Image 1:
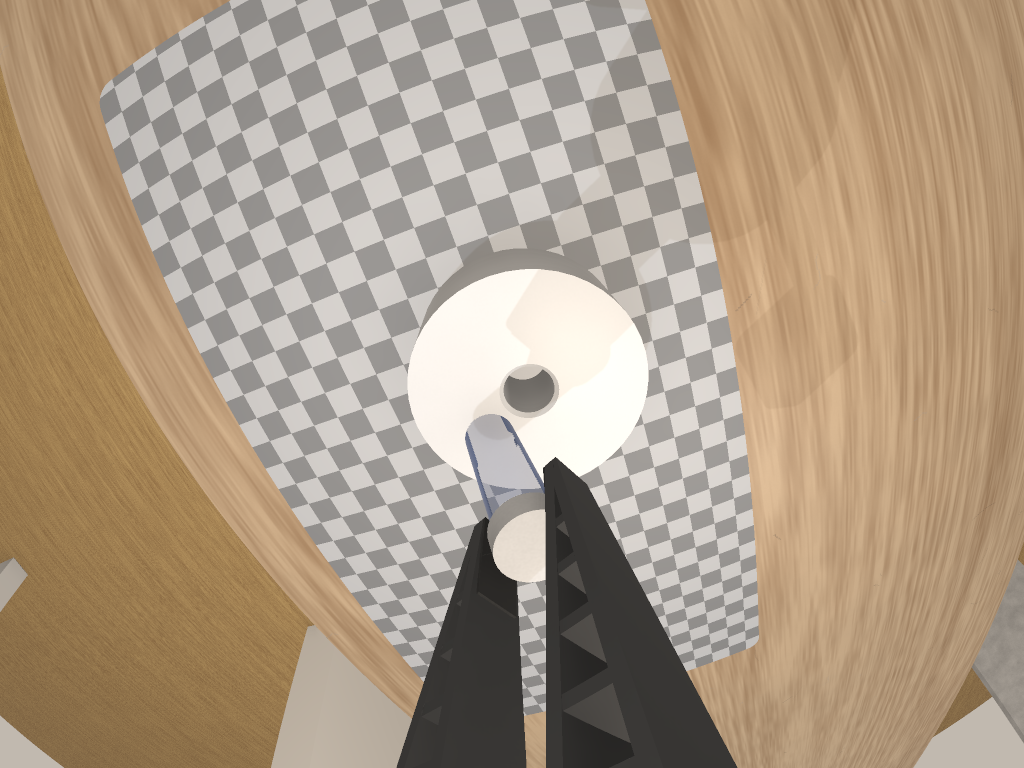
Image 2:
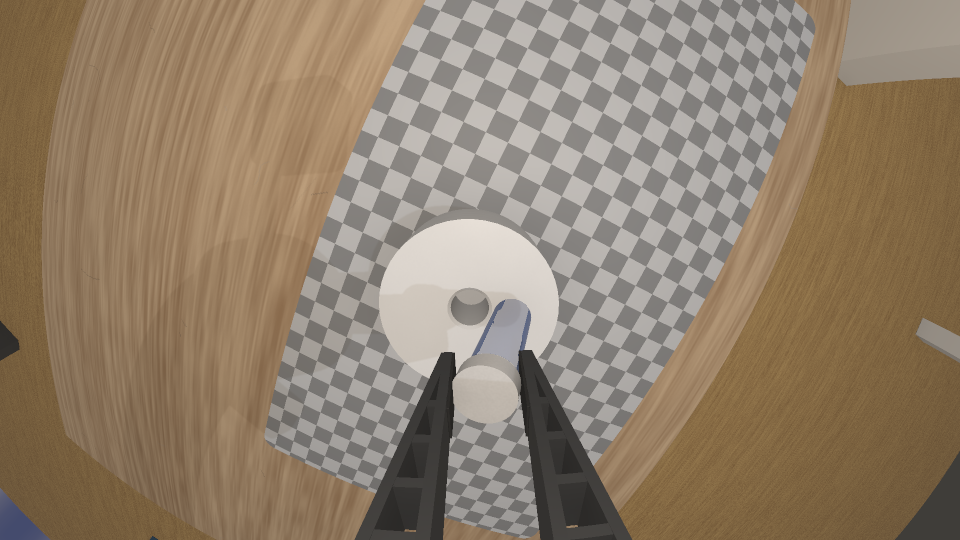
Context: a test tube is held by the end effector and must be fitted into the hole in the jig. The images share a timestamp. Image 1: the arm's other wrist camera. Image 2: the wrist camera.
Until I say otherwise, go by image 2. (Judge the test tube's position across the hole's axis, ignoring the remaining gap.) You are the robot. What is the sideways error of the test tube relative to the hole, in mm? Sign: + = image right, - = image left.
+19.5 mm
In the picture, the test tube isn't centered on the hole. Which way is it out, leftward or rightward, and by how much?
Rightward, 19.5 mm
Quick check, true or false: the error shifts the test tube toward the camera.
False
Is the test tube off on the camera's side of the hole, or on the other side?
the other side
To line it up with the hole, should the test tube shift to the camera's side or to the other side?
the camera's side
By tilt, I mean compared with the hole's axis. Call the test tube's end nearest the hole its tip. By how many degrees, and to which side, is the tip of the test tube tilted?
11.2° to the right
